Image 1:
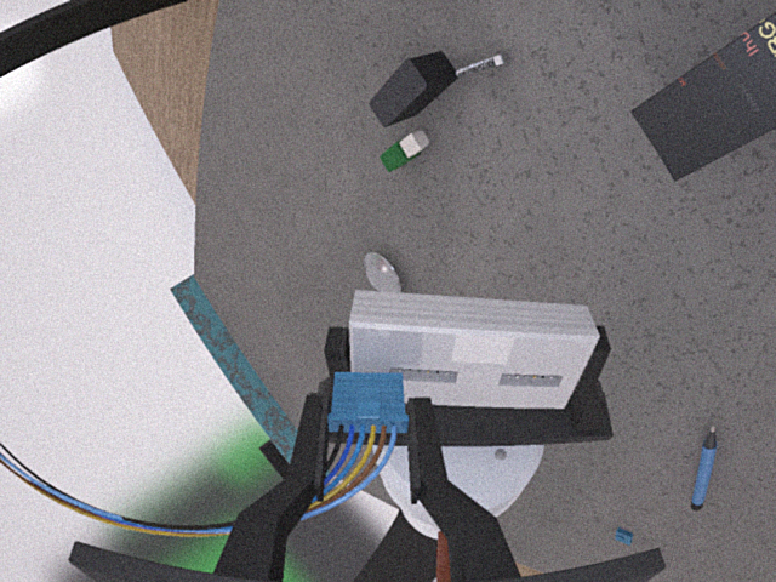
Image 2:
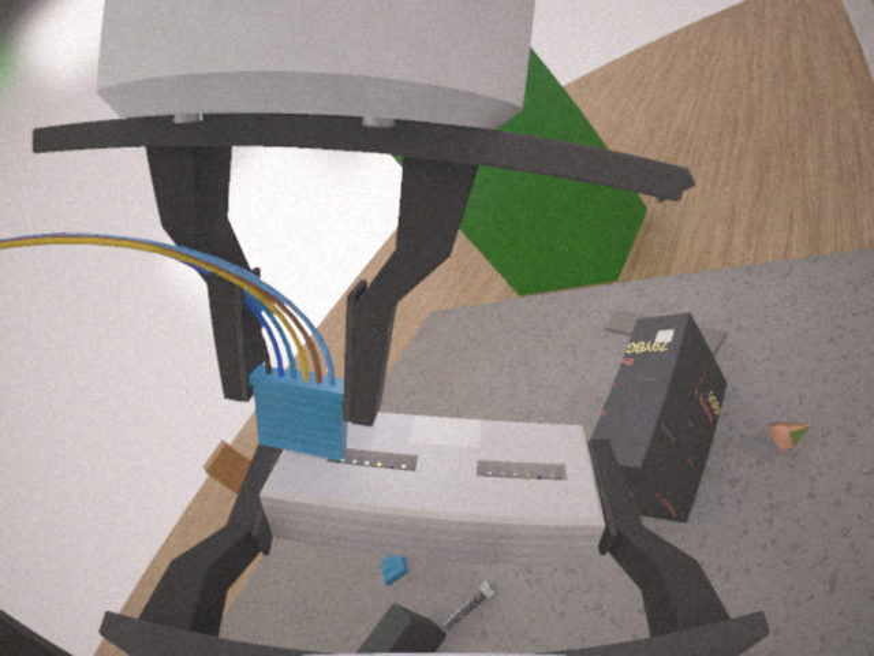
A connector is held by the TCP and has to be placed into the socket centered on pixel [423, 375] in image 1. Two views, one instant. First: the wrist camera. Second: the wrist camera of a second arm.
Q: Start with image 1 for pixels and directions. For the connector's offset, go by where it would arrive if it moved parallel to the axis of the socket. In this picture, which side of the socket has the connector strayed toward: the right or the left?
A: It has strayed toward the left.

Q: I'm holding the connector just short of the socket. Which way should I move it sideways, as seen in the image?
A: Right.

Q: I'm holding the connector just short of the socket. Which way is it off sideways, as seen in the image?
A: Left.

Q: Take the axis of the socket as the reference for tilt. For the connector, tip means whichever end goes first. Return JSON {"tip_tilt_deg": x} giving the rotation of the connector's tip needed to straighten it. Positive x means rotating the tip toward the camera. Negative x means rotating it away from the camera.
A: {"tip_tilt_deg": 3}

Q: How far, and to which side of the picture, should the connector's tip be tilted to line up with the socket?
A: 5° to the right

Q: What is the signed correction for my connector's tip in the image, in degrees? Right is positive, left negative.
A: 5°

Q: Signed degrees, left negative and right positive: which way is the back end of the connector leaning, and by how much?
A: +5°
